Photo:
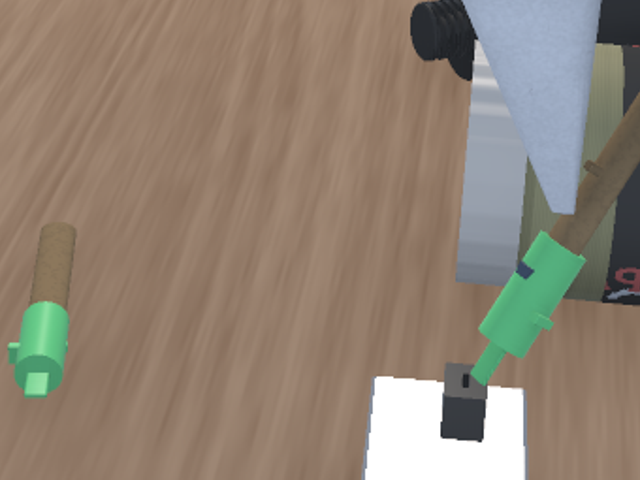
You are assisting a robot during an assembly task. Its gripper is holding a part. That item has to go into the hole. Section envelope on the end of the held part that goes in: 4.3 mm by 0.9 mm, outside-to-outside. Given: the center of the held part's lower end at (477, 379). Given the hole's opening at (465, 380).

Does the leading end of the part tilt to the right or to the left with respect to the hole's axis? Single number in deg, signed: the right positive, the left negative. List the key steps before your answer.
Leading end at (477, 379)
50 mm back along its center line: (636, 131)
If it were straight, that would be at (501, 113)
The difference has a component of 140.2 px to the right
At about 6.17 px/mm, that's 140.2 / 6.17 = 22.7 mm
Its tail end leans asin(22.7 / 50) = 27° that way, so its leading end points to the left
Answer: -27
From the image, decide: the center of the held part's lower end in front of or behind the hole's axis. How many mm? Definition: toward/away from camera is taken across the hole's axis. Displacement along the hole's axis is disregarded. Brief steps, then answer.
Leading end at (477, 379), hole at (465, 380)
Gap along the axis ≈ 0.4 mm
Pushed straight in, it lands at (477, 382)
Its miss has a component of 0.2 px toward the viewer
Scale that way ≈ 3.17 px/mm
Offset = 0.2 / 3.17 = 0.1 mm
Answer: In front, 0.1 mm
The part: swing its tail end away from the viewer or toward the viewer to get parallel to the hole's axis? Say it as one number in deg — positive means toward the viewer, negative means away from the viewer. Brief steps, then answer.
If it were straight, the part would be seen about 58° from end-on
It's seen about 81° from end-on
Its tail end leans 81 - 58 = 23° away from the viewer, so its leading end points toward the viewer
Answer: +23
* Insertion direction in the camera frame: [-0.04, 0.92, 0.40]
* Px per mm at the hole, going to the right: 5.9
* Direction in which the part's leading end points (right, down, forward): [-0.53, 0.85, 0.08]
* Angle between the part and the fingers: 34°
